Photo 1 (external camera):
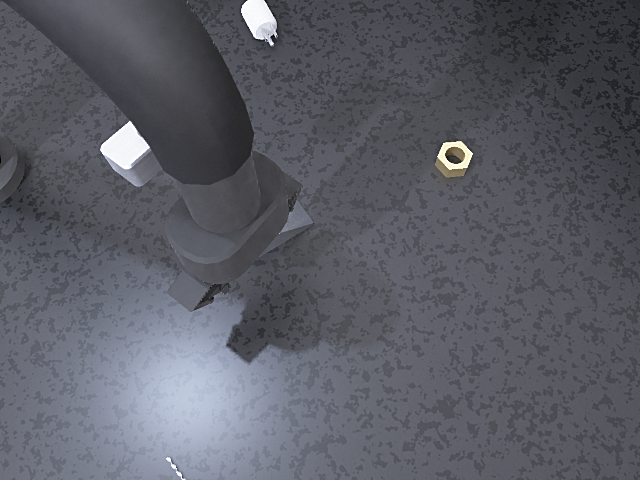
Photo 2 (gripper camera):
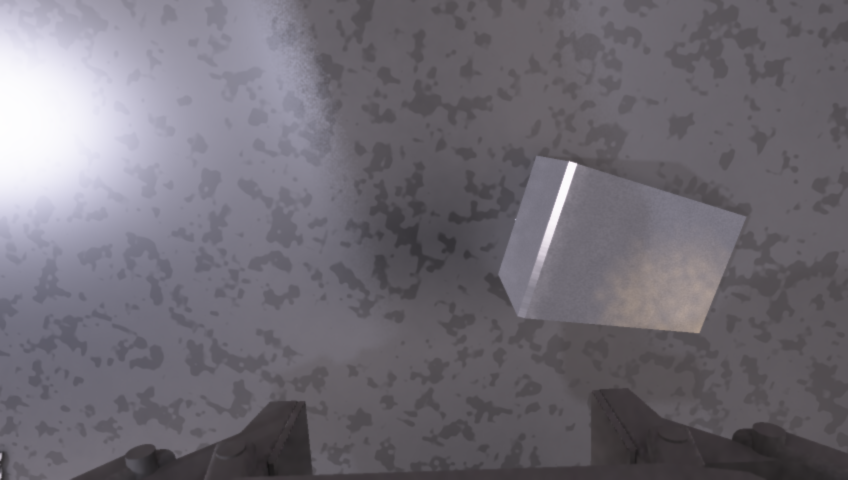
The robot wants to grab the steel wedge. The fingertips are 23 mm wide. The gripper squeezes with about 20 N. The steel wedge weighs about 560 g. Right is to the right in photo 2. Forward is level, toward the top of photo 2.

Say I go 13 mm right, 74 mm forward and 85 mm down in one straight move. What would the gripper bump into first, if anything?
The steel wedge
